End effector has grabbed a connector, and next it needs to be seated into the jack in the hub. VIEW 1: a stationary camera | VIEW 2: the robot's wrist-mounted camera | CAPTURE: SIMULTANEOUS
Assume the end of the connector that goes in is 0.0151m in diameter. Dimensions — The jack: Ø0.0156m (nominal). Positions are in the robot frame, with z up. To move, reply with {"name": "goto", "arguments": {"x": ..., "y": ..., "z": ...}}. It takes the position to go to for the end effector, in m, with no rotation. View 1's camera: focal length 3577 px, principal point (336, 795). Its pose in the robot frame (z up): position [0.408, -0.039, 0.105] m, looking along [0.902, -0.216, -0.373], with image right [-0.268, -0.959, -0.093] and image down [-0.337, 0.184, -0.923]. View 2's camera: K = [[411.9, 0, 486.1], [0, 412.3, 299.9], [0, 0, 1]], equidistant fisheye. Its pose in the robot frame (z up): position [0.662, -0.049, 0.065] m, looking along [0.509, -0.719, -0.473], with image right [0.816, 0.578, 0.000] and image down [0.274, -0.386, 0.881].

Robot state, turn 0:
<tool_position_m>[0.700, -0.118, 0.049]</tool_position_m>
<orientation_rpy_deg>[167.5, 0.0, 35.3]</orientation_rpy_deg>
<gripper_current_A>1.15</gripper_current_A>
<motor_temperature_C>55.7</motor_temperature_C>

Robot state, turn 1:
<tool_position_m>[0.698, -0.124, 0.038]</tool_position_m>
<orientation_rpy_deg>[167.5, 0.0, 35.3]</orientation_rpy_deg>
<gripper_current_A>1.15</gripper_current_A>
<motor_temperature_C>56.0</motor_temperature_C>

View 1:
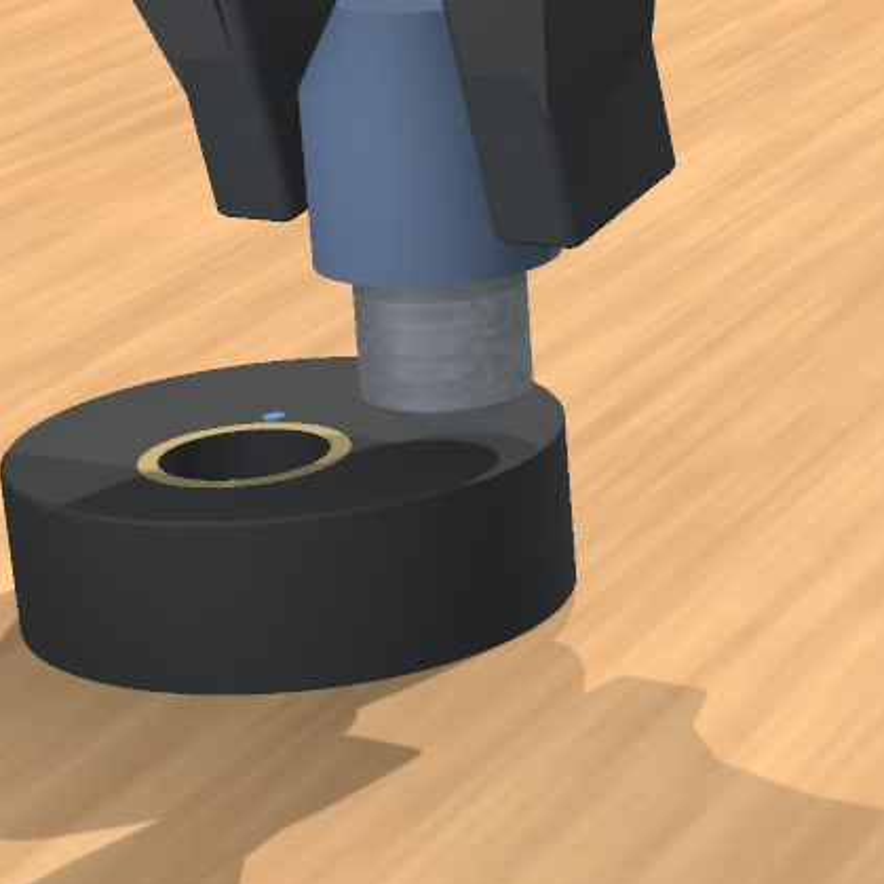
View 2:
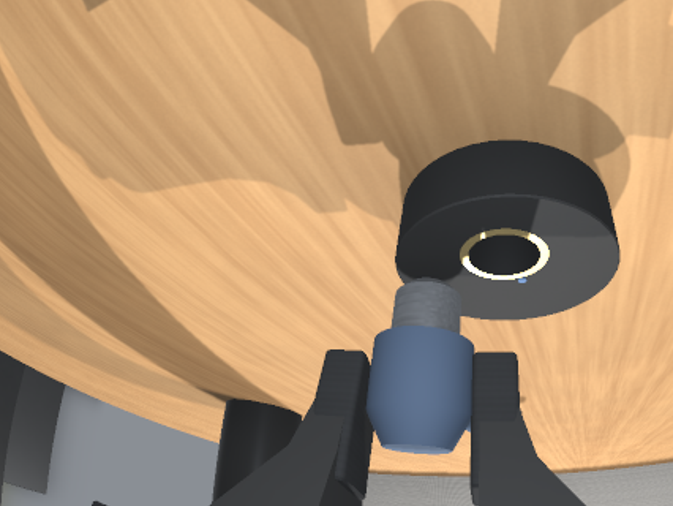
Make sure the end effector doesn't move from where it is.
{"name": "goto", "arguments": {"x": 0.698, "y": -0.124, "z": 0.038}}
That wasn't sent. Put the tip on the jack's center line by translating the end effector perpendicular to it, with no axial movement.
{"name": "goto", "arguments": {"x": 0.707, "y": -0.107, "z": 0.038}}
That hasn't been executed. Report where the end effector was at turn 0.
[0.700, -0.118, 0.049]
